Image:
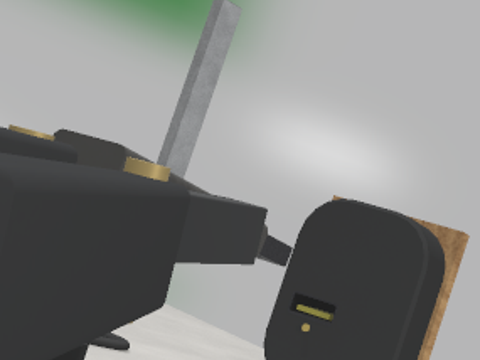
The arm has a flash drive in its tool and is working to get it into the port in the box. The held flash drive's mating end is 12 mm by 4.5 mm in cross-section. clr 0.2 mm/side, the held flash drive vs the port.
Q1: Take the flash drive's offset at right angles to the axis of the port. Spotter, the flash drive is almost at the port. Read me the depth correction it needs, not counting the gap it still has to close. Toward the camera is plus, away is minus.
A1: -3.2 mm
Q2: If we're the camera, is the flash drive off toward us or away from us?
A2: toward us
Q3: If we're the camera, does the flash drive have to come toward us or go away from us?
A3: away from us
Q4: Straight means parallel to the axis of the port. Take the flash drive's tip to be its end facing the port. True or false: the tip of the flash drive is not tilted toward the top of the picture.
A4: True
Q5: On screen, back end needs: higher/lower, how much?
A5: Lower, 5°
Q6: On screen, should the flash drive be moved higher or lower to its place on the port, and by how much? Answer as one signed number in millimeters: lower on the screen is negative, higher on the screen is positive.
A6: -9.7 mm
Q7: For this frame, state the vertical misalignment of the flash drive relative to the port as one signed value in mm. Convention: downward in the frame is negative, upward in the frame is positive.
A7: +9.7 mm
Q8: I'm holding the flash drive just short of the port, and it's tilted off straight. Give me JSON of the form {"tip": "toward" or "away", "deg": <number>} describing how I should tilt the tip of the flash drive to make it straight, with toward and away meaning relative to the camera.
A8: {"tip": "away", "deg": 5}
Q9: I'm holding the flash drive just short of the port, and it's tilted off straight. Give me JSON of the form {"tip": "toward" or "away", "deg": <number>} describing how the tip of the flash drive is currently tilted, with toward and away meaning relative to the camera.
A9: {"tip": "toward", "deg": 5}
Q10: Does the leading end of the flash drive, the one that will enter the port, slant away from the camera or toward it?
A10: toward
